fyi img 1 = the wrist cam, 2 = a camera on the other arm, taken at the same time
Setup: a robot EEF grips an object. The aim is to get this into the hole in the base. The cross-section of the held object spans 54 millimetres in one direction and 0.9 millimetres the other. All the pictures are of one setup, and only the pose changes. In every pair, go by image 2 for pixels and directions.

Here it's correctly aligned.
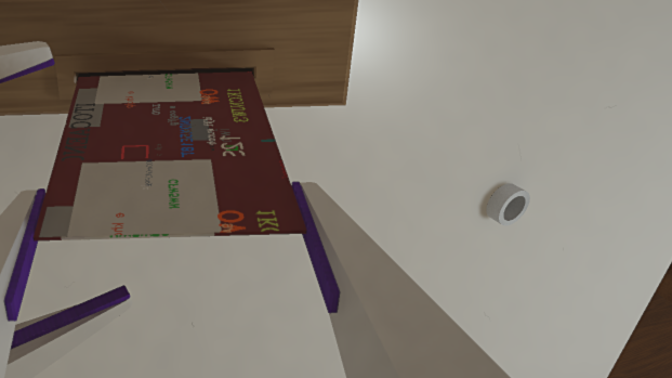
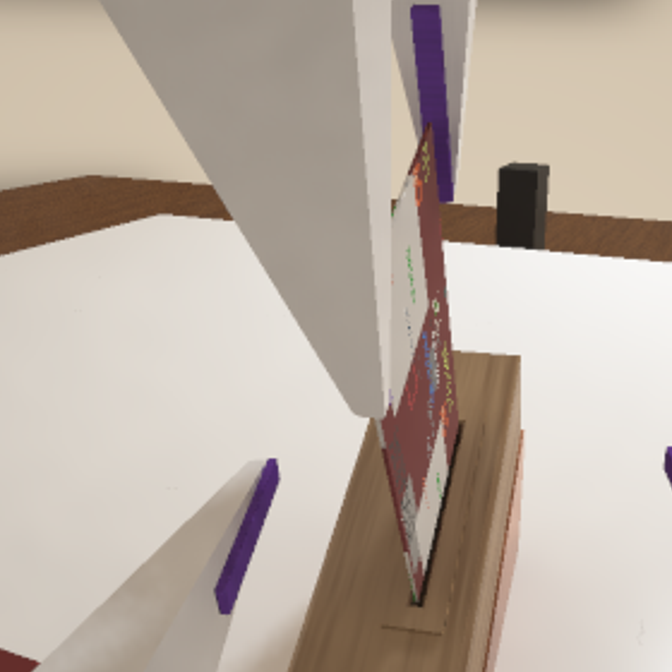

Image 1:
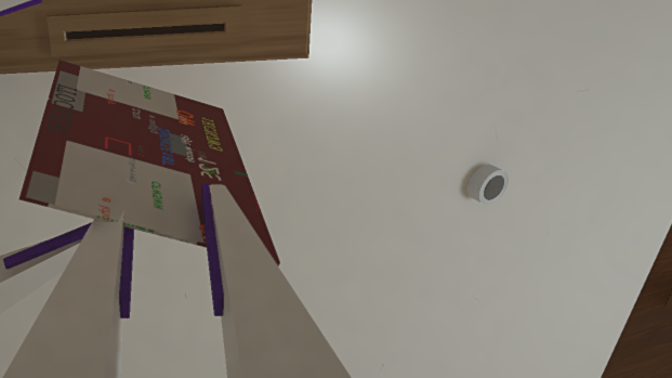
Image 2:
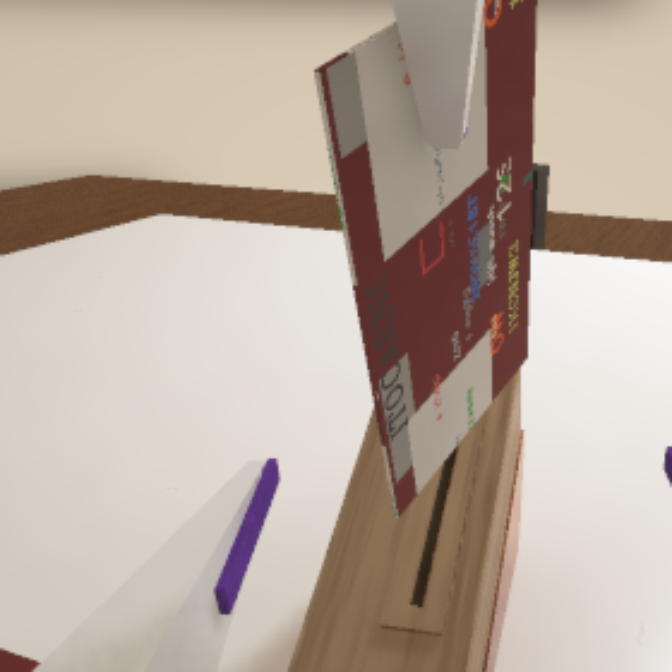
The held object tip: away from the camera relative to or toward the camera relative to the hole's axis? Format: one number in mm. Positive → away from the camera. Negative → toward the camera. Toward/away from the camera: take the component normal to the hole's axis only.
-3
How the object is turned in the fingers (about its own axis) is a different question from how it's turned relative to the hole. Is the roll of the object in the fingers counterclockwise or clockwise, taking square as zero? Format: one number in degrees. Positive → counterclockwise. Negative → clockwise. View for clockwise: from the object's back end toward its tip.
-20
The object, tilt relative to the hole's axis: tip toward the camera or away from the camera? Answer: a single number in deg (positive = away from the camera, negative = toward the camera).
-3
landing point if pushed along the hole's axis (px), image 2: (473, 511)
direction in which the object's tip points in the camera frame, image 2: [0.05, 0.67, 0.74]
